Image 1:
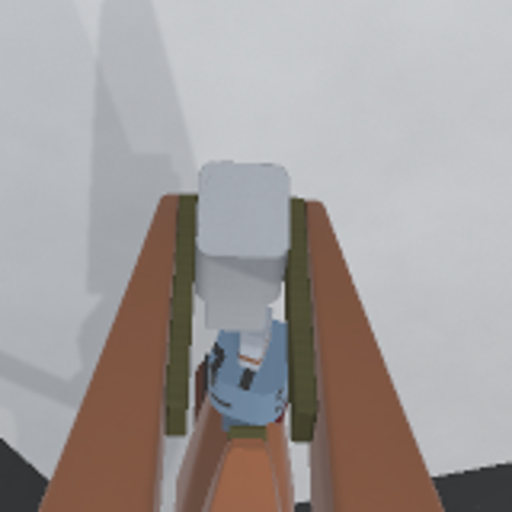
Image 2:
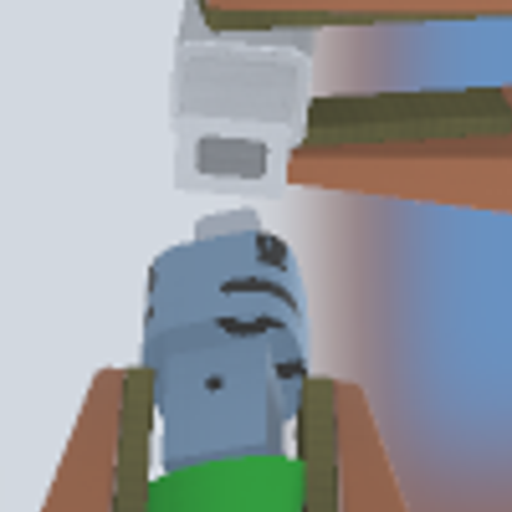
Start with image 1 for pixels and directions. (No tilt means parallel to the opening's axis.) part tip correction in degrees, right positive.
2

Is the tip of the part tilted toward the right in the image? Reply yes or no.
no

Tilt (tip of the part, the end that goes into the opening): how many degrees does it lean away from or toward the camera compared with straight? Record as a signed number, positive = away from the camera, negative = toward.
4°

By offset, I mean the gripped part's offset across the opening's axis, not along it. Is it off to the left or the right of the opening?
right

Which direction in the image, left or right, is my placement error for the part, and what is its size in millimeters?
Right, 3.6 mm

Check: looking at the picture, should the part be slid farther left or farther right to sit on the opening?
Farther left
